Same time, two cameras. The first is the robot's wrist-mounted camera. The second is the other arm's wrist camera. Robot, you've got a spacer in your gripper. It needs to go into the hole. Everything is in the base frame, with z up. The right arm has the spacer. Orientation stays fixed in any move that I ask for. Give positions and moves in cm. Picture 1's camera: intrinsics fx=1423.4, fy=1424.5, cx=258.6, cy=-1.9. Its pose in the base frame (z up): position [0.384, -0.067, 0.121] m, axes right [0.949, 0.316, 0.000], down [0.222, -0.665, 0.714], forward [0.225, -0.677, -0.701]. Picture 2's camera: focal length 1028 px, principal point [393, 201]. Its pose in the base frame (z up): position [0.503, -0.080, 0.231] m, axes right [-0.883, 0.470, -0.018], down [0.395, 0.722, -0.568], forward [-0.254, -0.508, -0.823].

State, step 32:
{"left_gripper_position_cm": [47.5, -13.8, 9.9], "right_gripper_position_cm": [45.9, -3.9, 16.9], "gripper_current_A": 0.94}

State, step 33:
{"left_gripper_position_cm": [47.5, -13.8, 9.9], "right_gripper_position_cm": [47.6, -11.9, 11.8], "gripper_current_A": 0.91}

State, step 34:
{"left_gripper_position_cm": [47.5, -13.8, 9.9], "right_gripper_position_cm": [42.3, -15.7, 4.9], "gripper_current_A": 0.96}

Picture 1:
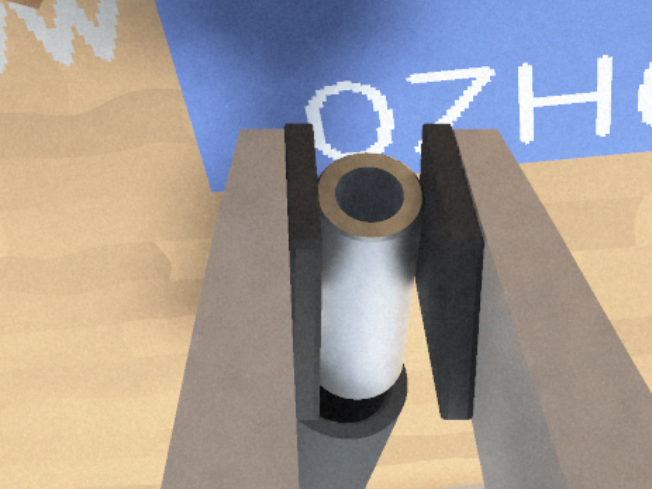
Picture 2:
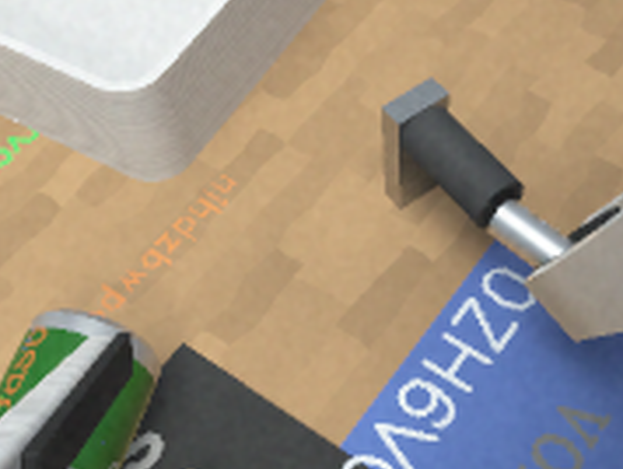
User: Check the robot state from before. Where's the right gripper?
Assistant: [42.3, -15.7, 4.9]
